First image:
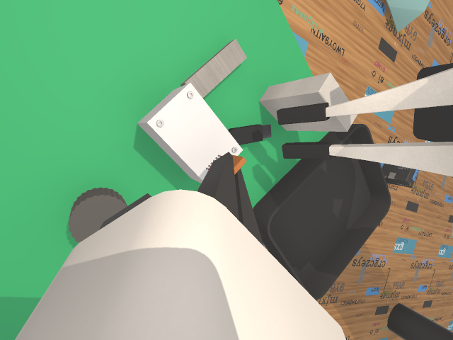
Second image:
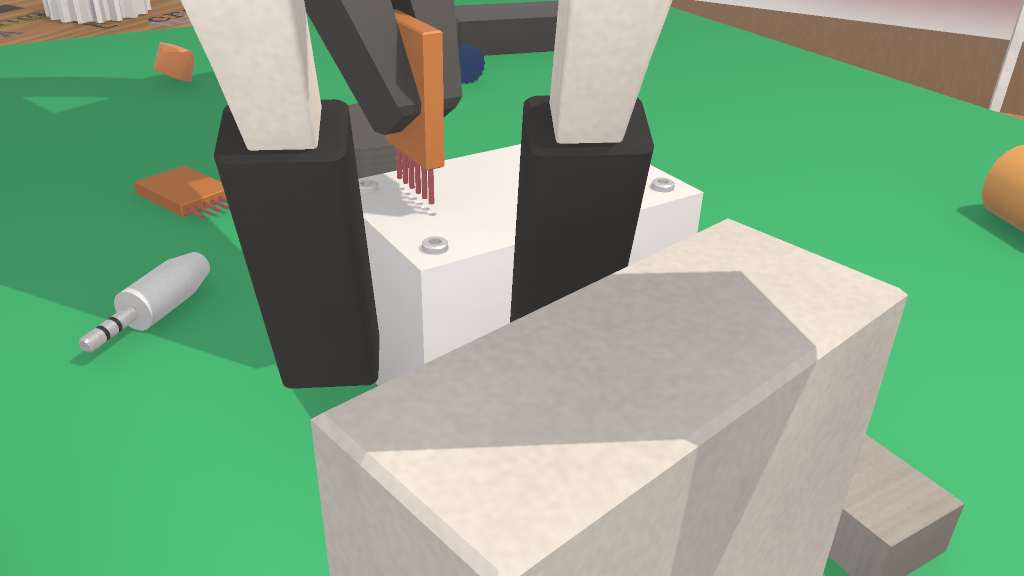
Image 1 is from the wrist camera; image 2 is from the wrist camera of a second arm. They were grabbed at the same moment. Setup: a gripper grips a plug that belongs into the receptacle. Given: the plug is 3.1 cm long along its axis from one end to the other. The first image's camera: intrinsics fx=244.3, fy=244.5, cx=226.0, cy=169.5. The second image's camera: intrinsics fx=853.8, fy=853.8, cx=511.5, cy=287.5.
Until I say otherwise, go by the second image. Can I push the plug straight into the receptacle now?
Yes. It's lined up and straight, so guide it straight in.
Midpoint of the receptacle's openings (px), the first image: (212,162)
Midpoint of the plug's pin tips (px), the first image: (214,162)
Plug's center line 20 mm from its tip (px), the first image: (228,166)
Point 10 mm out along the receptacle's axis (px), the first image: (219,164)
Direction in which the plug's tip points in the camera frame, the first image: [-0.48, -0.15, 0.86]
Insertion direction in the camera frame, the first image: [-0.48, -0.15, 0.86]
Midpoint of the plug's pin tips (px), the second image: (415,190)
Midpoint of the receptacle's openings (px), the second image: (415,200)
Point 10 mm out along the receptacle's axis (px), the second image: (413,149)
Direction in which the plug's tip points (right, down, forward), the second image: [-0.03, 0.86, 0.52]
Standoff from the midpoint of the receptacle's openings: 2 mm
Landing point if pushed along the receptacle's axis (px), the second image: (415,200)
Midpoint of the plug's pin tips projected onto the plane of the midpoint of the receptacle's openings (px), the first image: (212,162)
